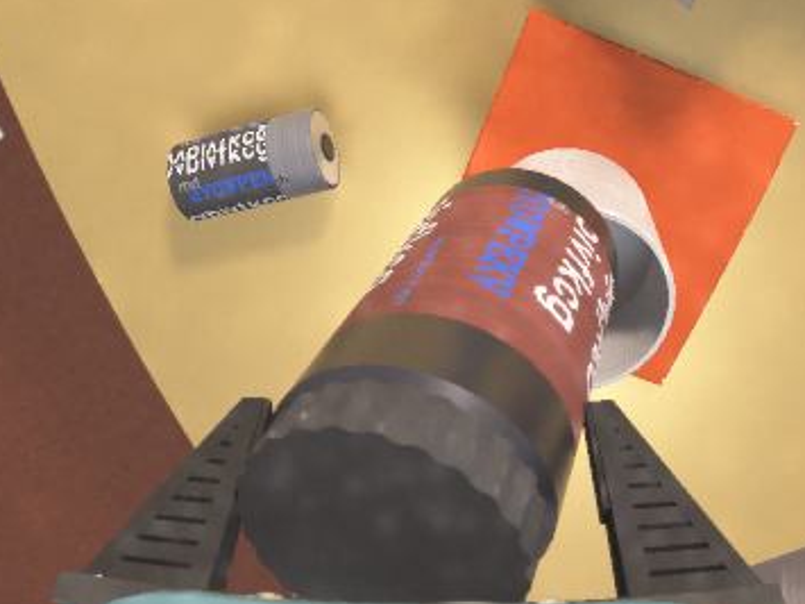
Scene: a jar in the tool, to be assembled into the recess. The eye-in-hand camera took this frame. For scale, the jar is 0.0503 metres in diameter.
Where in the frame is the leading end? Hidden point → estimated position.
(519, 259)
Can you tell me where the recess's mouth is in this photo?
(571, 305)
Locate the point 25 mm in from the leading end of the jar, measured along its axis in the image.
(495, 308)
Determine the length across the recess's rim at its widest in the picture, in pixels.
195
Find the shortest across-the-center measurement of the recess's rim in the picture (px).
173
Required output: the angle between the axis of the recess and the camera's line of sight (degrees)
27
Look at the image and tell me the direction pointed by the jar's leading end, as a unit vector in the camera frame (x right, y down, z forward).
[0.27, -0.32, 0.91]
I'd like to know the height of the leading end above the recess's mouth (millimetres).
4.7
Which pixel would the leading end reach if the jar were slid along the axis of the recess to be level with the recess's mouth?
(519, 252)
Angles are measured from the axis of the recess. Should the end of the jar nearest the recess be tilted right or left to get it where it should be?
left
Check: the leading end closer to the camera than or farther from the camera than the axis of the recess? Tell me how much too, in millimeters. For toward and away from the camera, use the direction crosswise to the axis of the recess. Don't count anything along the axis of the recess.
15.6 mm closer
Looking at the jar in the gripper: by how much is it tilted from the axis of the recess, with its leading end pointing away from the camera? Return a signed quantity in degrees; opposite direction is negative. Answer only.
-2
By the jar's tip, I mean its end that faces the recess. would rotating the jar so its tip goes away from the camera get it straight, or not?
yes
